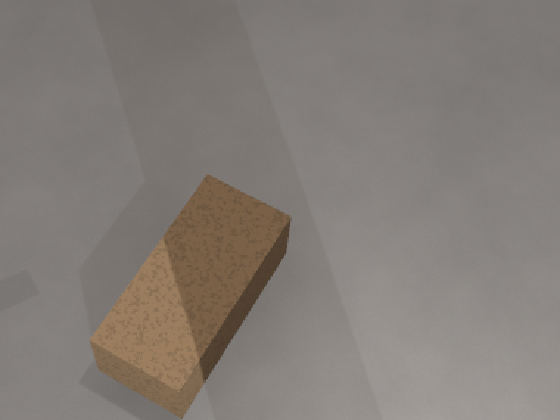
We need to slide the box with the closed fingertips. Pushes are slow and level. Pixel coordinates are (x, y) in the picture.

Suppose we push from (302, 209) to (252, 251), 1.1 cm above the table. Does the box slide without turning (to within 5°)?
Yes
